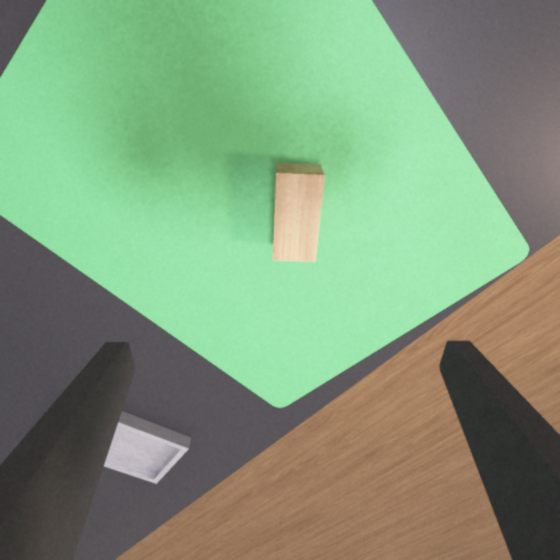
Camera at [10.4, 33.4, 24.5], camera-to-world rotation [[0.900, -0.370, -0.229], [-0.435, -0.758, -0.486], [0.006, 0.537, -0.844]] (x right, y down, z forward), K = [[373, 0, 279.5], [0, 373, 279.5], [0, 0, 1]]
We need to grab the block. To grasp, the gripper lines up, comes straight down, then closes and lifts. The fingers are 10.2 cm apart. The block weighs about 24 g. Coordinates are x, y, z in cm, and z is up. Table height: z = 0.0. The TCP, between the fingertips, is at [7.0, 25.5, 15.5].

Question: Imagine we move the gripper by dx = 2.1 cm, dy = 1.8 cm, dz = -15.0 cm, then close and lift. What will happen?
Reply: It's held firmly, and lifts cleanly.

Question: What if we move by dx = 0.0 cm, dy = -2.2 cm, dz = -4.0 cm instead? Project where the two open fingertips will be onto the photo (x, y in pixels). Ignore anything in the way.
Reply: [192, 323] and [420, 322]

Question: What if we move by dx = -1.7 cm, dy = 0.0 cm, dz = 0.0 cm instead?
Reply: [90, 371] and [391, 370]

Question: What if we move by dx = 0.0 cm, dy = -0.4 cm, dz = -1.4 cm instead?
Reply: [152, 335] and [431, 334]

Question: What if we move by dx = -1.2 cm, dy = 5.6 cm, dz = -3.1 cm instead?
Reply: [27, 188] and [333, 188]

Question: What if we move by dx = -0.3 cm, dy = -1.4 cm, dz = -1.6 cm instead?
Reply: [161, 350] and [426, 349]

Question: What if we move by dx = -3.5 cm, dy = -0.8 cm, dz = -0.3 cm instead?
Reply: [70, 394] and [349, 392]

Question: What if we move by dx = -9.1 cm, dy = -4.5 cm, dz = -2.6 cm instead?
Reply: [59, 436] and [263, 435]
